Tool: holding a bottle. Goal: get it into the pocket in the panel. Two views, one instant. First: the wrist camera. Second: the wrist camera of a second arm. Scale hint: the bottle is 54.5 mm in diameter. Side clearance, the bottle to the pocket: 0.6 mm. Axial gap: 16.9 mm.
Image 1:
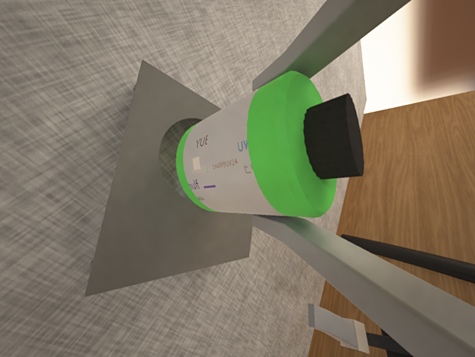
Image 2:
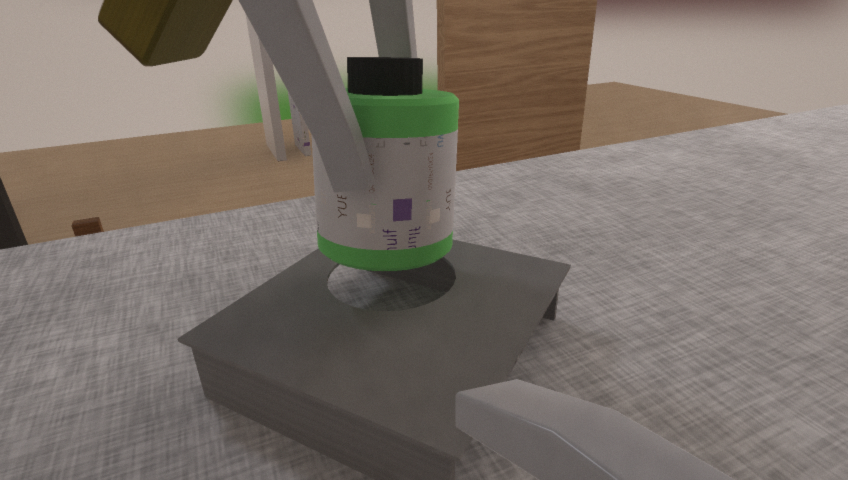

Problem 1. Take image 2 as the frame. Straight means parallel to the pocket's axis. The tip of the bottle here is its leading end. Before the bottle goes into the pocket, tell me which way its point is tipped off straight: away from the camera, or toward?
Toward
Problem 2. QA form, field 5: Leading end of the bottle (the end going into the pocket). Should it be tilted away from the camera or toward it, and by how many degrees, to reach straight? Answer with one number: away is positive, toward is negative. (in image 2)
5°
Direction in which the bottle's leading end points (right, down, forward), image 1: [-0.73, 0.11, 0.67]
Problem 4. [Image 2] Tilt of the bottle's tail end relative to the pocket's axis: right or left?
Right
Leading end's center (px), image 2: [385, 245]
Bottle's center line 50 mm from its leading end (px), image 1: [292, 149]
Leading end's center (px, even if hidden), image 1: [216, 166]
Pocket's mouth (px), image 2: [391, 274]
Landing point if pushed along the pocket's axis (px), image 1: [201, 167]
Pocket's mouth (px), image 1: [200, 159]
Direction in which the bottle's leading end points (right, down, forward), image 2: [-0.02, 0.93, 0.36]
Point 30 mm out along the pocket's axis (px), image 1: [230, 155]
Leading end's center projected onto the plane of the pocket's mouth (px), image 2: [387, 281]
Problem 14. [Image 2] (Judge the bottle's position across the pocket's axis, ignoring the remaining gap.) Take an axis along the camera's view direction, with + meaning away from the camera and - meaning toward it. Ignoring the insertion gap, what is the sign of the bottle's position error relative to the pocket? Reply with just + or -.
-
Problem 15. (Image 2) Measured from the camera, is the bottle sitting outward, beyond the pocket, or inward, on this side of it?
Inward
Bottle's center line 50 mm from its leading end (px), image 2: [385, 121]
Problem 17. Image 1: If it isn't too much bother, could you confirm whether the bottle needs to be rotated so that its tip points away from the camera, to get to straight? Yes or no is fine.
Yes
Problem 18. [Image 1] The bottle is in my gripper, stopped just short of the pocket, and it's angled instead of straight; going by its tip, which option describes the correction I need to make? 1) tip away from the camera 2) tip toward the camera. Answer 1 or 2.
1
